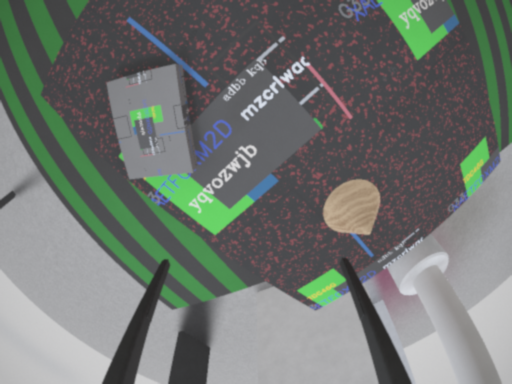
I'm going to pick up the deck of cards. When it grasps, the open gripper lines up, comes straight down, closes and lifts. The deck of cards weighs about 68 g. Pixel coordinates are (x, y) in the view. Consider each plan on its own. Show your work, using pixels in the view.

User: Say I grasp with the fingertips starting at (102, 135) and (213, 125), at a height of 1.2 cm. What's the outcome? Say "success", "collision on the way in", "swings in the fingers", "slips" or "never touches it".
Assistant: Way in: clear.
The fingers overlap it by 0.5 cm from their tips.
Width at the pads: 5.9 cm
Once gripped, the pads press on it about 5° from head-on.
Weight: about 68 g
Center of mass: (151, 124), 0.3 cm horizontally from the middle of where it's gripped
The pads can hold that.
Answer: success

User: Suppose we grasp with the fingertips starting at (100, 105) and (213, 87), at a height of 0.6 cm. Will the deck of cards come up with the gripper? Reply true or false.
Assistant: Way in: clear.
The fingers overlap it by 1.0 cm from their tips.
Width at the pads: 5.9 cm
Once gripped, the pads press on it head-on.
Weight: about 68 g
Center of mass: (151, 124), 2.4 cm horizontally from the middle of where it's gripped
The pads can hold that.
Answer: true

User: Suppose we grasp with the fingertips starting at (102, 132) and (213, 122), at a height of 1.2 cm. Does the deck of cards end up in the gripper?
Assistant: Way in: clear.
The fingers overlap it by 0.5 cm from their tips.
Width at the pads: 5.9 cm
Once gripped, the pads press on it head-on.
Weight: about 68 g
Center of mass: (151, 124), 0.1 cm horizontally from the middle of where it's gripped
The pads can hold that.
Answer: Yes.
